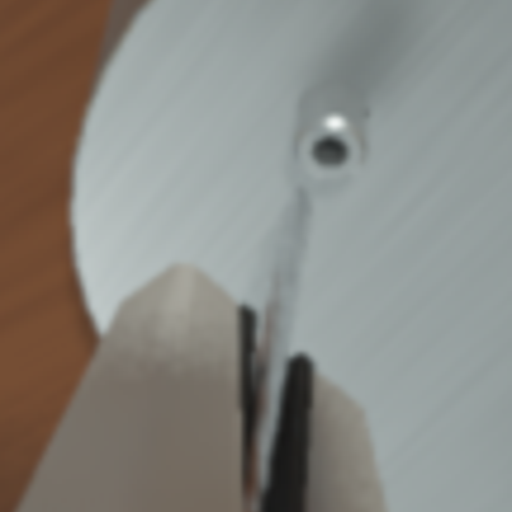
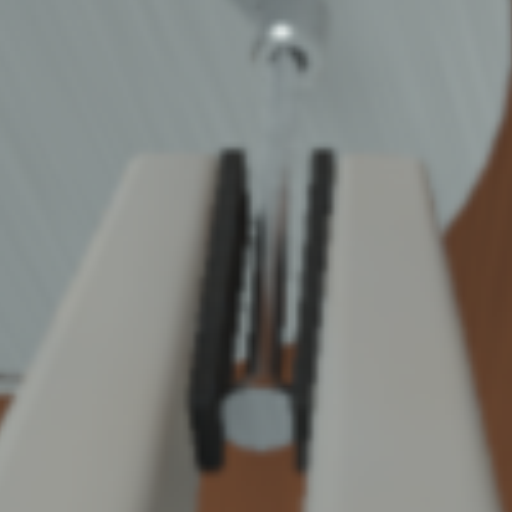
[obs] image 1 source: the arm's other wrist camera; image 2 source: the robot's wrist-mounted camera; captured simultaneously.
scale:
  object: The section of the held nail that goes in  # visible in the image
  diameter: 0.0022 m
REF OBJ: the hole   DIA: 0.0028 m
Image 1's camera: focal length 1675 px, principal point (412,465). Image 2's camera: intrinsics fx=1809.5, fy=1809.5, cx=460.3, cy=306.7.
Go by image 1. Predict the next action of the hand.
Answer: Swing the held nail's rear end 3 deg right, pivoting on its tip. Move the held nail 1.9 mm right and 1.9 mm closer to the camera. Then guide it straight in.
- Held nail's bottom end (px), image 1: (302,183)
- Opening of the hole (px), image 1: (330,152)
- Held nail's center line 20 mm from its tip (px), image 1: (271,360)
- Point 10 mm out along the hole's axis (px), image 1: (325,233)
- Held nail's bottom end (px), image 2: (285,46)
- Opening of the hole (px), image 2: (289,61)
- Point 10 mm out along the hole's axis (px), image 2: (279,150)
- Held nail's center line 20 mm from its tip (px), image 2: (273,225)
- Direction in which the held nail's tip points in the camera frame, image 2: [-0.03, -0.67, 0.74]
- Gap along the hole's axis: 1.6 mm
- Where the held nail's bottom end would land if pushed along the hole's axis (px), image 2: (287,32)
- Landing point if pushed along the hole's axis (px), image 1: (303,170)
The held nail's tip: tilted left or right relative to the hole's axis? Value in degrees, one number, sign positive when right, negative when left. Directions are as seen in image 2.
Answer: -1
